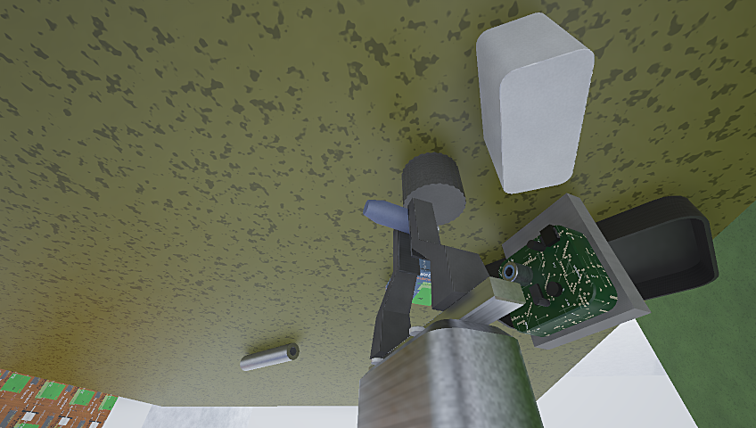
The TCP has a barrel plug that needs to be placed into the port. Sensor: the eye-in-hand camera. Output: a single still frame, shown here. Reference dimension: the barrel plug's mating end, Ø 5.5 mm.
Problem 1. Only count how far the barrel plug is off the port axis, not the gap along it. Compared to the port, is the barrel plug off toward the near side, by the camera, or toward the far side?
Toward the near side, 16.9 mm.
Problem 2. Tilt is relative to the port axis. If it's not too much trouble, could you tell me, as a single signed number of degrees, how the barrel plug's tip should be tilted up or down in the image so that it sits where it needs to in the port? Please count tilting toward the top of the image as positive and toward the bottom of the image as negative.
+2°
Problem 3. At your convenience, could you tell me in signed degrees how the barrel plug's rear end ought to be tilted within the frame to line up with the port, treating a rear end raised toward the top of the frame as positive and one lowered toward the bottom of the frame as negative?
-2°
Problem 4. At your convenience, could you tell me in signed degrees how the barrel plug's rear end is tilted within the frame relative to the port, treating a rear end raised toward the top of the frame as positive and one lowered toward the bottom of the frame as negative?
+2°
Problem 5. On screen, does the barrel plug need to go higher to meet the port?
No
